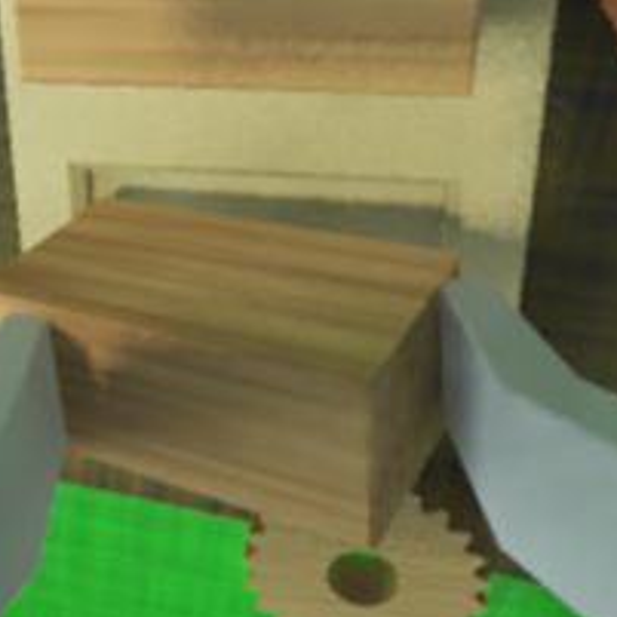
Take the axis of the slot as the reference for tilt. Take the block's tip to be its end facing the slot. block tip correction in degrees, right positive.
-20
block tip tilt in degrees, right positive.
20
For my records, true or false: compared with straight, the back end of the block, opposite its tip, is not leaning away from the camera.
False
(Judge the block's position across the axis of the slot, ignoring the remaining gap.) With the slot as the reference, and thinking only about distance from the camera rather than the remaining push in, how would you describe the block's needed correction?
Further from the camera
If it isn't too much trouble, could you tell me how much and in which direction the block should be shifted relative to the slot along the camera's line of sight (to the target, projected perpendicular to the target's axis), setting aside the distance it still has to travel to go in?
1 mm away from the camera
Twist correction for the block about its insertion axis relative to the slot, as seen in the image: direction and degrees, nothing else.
clockwise 4°
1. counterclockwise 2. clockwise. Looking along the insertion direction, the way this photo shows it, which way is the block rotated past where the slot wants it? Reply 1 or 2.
1
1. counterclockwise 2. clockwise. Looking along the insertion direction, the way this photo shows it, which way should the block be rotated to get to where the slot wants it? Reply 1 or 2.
2
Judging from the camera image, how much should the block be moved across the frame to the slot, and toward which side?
3 mm toward the left
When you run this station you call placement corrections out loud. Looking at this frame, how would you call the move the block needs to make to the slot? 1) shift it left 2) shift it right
1
